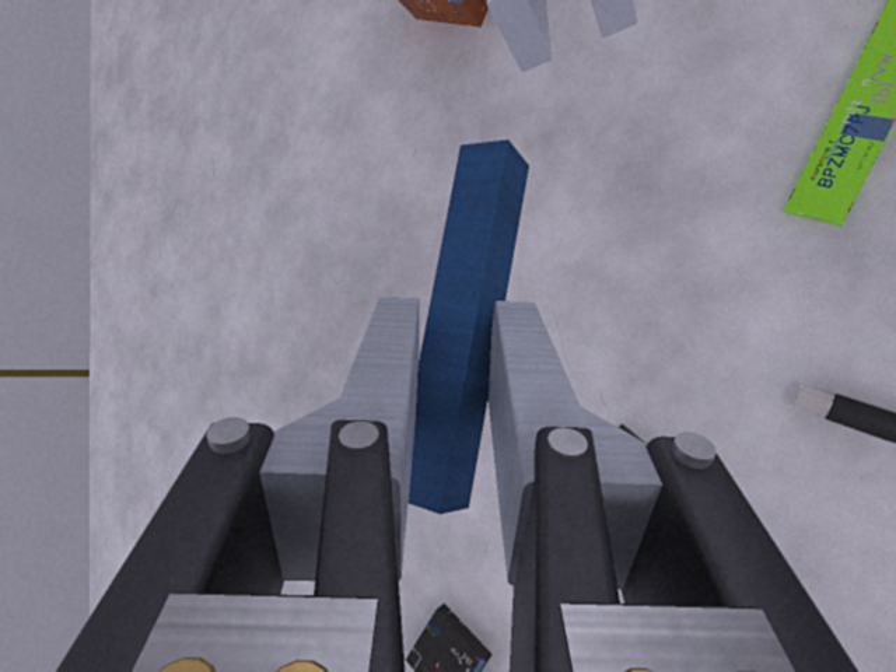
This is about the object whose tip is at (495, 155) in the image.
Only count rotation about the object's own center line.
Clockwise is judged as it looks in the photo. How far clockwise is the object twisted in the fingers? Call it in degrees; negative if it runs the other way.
-32.4
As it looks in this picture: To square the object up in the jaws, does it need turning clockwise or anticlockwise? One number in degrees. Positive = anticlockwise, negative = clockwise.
-32.4
